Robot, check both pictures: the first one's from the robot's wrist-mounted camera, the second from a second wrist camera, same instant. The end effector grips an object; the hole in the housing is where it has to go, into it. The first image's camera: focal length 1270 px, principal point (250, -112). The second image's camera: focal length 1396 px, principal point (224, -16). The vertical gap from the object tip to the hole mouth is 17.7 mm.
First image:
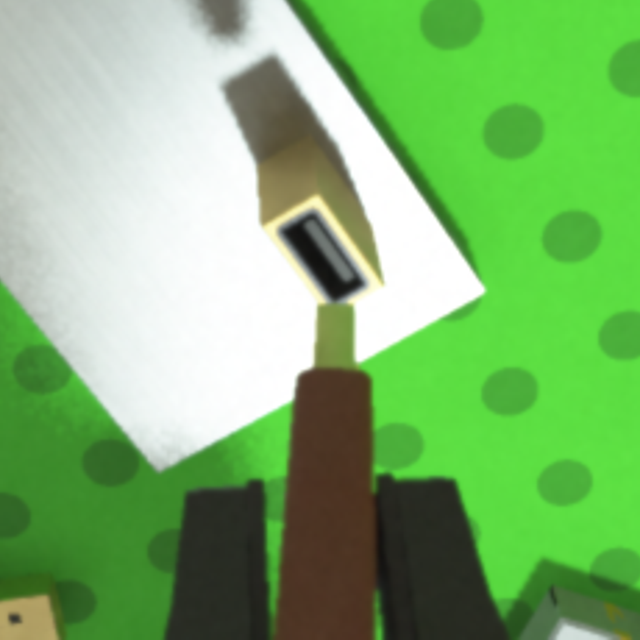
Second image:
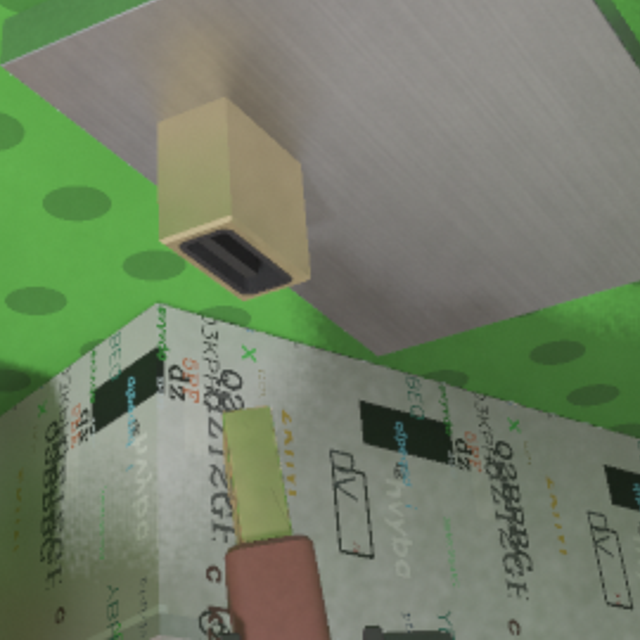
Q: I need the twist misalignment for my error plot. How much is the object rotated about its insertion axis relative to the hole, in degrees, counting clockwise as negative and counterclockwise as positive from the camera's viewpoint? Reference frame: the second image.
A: -30.8°
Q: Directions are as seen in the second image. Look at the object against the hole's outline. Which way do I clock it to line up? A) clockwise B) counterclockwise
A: B
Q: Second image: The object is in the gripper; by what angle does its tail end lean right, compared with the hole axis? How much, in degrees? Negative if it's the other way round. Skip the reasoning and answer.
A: 6.2
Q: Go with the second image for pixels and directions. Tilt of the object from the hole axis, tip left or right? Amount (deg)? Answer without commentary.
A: left, 6.2°
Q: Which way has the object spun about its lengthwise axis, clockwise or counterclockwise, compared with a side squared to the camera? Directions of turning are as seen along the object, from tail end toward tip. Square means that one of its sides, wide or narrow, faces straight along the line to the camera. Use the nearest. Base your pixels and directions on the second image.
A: clockwise
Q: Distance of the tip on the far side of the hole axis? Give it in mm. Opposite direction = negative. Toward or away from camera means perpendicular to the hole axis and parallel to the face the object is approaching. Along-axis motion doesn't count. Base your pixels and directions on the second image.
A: 0
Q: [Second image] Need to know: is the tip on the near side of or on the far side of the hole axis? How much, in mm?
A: 0 mm
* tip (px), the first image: (336, 350)
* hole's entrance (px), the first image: (323, 257)
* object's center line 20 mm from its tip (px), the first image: (332, 485)
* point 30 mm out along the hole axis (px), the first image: (348, 430)
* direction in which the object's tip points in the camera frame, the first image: [0.08, -0.28, 0.96]
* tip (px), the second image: (246, 431)
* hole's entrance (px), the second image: (236, 263)
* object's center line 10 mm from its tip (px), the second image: (263, 539)
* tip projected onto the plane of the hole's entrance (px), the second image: (237, 263)
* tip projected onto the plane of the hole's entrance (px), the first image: (323, 257)
